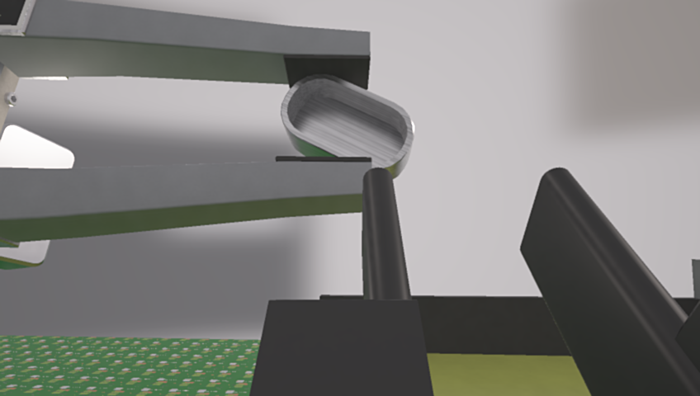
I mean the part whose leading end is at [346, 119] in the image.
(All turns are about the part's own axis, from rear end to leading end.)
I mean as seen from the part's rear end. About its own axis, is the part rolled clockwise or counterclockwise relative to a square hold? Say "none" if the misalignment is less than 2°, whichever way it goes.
Counterclockwise
